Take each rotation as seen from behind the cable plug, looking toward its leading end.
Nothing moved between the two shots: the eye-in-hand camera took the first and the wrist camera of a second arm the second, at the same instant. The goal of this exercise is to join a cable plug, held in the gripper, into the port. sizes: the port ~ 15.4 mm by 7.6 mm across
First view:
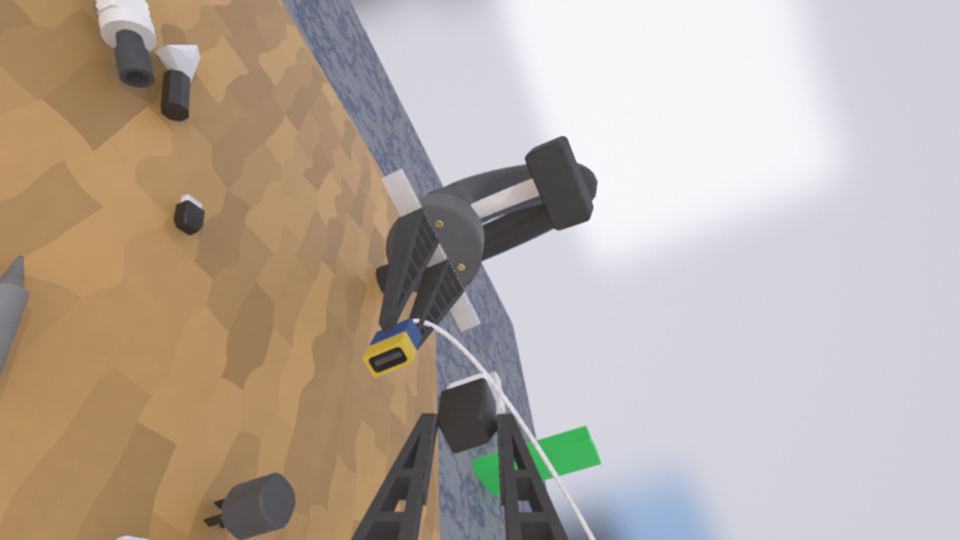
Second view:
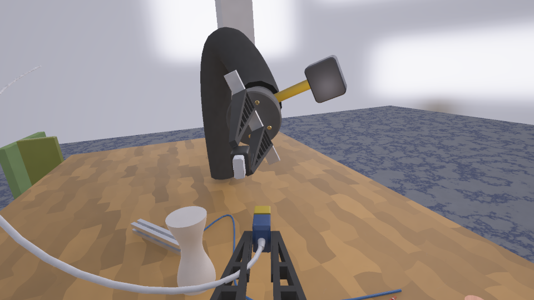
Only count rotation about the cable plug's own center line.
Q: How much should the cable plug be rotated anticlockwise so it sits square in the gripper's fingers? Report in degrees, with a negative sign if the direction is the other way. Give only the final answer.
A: -21

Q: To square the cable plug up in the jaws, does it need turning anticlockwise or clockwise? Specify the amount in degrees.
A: clockwise, 21°
